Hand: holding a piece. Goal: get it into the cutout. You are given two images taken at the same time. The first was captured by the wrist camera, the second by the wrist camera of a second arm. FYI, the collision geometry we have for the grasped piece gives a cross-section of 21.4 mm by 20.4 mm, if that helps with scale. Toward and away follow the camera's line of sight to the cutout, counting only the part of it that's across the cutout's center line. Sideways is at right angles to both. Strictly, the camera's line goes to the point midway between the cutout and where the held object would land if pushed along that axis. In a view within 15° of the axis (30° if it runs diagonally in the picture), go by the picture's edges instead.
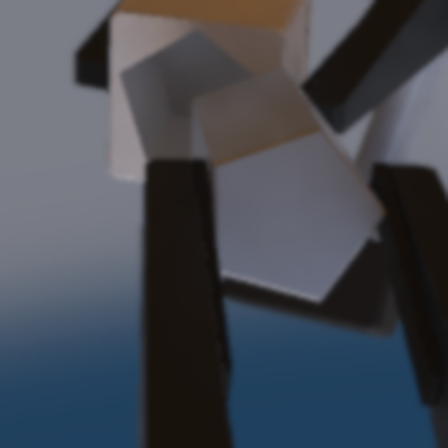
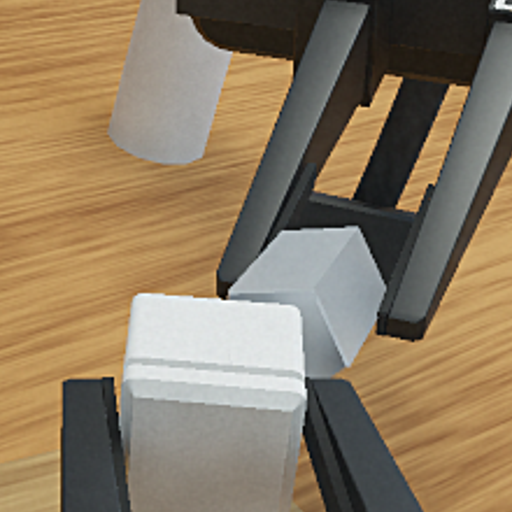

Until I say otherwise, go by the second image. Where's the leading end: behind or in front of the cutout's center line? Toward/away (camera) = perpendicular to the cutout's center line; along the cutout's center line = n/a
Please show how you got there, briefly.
Leading end at (276, 346), cutout at (209, 369)
Gap along the axis ≈ 3.9 mm
Pushed straight in, it lands at (277, 360)
Its miss has a component of 9.2 px toward the viewer
Scale that way ≈ 5.41 px/mm
Offset = 9.2 / 5.41 = 1.7 mm
Final answer: in front
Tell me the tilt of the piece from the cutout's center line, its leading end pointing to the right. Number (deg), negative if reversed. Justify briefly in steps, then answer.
Leading end at (276, 346)
30 mm back along its center line: (320, 285)
If it were straight, that would be at (273, 248)
The difference has a component of 47.8 px to the right
At about 5.97 px/mm, that's 47.8 / 5.97 = 8.0 mm
Its tail end leans asin(8.0 / 30) = 15° that way, so its leading end points to the left
Final answer: -15
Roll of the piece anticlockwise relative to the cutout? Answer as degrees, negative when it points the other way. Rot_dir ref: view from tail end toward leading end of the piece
-14
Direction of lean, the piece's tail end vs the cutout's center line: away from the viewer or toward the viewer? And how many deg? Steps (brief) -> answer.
Leading end at (276, 346)
30 mm back along its center line: (320, 285)
If it were straight, that would be at (273, 248)
The difference has a component of 32.0 px away from the viewer
At about 5.02 px/mm, that's 32.0 / 5.02 = 6.4 mm
Its tail end leans asin(6.4 / 30) = 12° that way, so its leading end points toward the viewer
Final answer: away, 12 deg
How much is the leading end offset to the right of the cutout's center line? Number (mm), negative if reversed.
10.2
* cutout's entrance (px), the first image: (194, 105)
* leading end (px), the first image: (258, 143)
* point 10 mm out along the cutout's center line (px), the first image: (177, 134)
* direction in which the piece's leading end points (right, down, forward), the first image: [0.00, -0.22, 0.98]
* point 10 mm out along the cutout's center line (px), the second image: (210, 333)
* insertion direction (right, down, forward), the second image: [-0.15, 0.53, -0.83]
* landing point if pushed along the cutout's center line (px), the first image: (263, 132)
